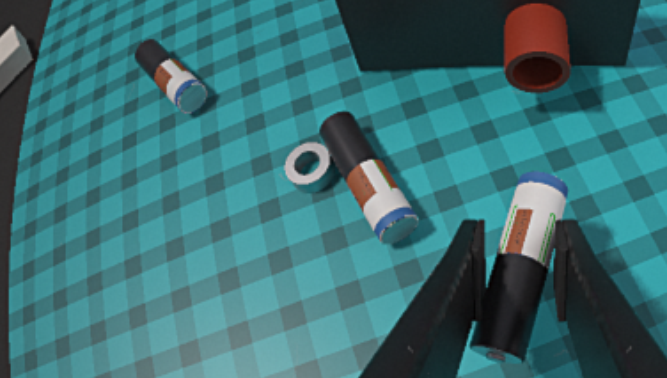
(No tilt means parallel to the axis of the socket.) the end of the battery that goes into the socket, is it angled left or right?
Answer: right
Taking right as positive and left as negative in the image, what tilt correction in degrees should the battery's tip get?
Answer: -15°
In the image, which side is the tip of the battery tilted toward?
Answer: Right
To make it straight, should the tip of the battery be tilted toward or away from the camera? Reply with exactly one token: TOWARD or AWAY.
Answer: TOWARD
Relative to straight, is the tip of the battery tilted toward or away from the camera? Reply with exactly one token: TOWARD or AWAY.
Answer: AWAY
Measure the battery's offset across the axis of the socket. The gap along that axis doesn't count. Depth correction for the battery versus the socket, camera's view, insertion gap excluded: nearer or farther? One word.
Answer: farther
